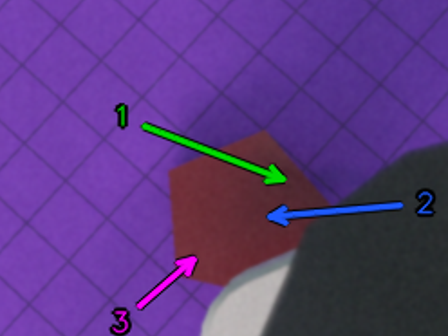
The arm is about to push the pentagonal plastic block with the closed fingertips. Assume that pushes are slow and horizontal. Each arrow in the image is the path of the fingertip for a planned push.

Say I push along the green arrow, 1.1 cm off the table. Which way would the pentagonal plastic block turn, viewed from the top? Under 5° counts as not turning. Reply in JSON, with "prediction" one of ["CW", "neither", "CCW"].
{"prediction": "CW"}
